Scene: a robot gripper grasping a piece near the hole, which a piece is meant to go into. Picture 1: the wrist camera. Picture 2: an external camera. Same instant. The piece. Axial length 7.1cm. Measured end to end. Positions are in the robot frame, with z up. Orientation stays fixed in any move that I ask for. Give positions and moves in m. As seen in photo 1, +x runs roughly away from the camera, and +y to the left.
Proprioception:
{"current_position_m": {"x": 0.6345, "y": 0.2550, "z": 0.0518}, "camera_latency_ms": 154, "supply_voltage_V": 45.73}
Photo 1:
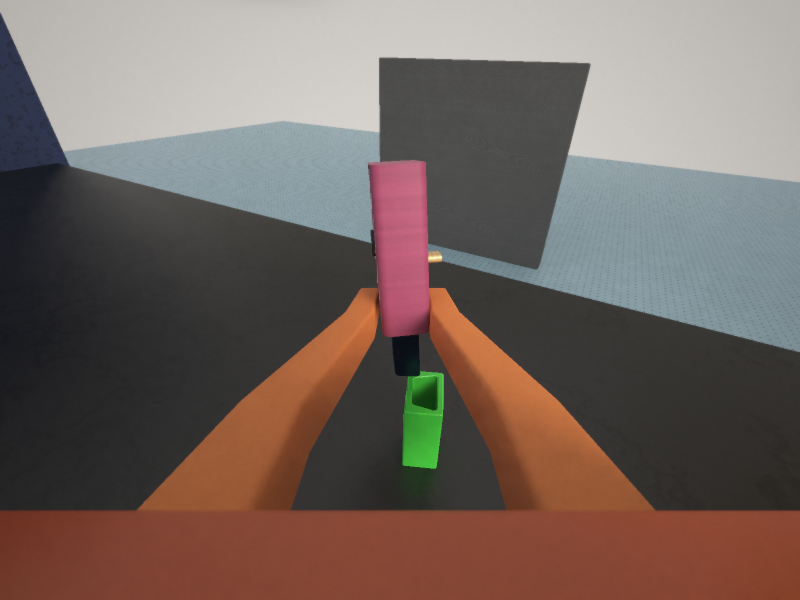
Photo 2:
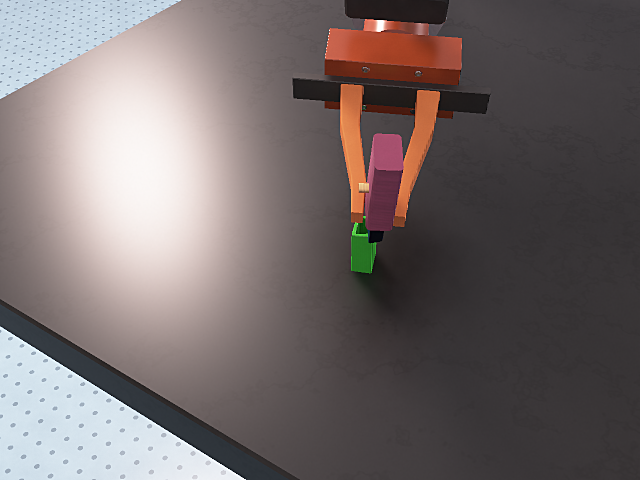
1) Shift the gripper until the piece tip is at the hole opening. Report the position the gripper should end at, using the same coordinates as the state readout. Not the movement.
{"x": 0.6253, "y": 0.2474, "z": 0.0491}

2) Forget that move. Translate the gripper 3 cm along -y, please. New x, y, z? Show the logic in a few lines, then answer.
Now at {"x": 0.6345, "y": 0.2550, "z": 0.0518}
Move by {"x": 0.0000, "y": -0.0300, "z": 0.0000}
x: 0.6345 + 0.0000 = 0.6345
y: 0.2550 - 0.0300 = 0.2250
z: 0.0518 + 0.0000 = 0.0518
Final answer: {"x": 0.6345, "y": 0.2250, "z": 0.0518}
